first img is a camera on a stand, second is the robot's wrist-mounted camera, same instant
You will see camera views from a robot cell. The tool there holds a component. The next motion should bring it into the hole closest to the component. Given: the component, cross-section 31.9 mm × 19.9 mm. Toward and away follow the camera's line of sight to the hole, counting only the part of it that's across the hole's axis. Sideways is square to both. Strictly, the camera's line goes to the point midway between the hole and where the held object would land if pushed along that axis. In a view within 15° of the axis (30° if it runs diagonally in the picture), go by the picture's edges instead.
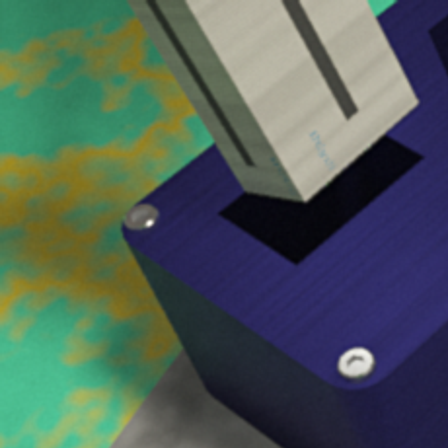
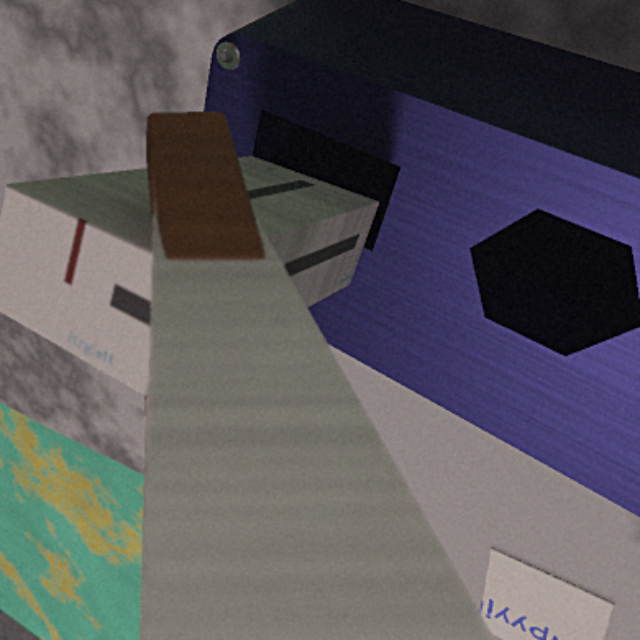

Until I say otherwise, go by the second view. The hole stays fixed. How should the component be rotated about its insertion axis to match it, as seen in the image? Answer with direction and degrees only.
clockwise 4 degrees
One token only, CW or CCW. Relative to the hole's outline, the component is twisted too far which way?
CCW
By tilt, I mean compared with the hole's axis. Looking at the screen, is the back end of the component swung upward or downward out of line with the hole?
upward
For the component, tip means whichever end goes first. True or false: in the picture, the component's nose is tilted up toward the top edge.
False
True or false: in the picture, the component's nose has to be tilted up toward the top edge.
True
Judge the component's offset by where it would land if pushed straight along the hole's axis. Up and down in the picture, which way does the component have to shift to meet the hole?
Up
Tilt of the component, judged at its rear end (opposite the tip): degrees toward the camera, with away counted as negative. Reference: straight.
19°
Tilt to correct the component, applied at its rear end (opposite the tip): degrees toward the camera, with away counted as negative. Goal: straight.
-19°
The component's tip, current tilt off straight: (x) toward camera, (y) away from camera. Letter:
y
